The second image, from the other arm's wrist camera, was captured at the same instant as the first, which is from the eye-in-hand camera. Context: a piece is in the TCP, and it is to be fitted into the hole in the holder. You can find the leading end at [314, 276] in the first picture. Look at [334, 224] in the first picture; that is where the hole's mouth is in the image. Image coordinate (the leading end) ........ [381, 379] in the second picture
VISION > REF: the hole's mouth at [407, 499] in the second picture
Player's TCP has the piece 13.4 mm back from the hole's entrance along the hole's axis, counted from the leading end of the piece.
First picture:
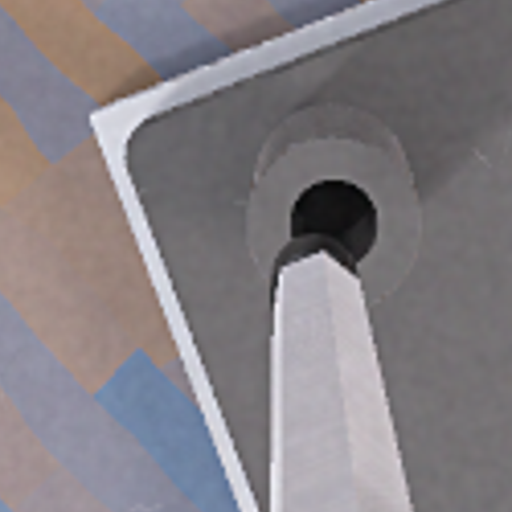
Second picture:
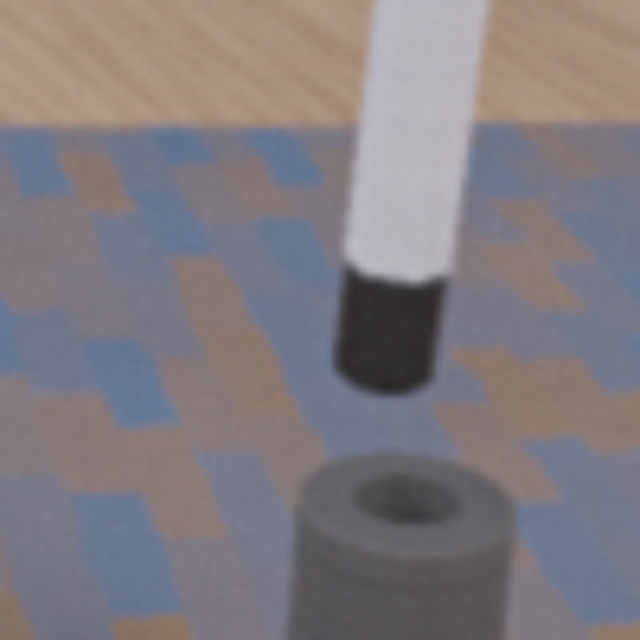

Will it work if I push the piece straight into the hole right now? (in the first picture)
No. Move the piece 2 mm to the right and 3 mm toward the top of the picture. Then slide it straight in.

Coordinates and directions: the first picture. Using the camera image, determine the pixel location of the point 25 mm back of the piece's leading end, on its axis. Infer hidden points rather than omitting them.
[319, 323]

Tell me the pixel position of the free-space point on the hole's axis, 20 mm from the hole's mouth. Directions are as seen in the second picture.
[426, 311]

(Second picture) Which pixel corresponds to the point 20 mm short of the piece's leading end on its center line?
[407, 182]

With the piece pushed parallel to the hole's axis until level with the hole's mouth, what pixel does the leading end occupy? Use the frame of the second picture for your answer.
[369, 505]

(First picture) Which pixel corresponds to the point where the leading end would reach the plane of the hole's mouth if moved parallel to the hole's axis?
[314, 252]

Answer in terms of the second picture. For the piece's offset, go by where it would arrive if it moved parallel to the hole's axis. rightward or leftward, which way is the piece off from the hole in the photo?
leftward

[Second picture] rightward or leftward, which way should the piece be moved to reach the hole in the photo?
rightward
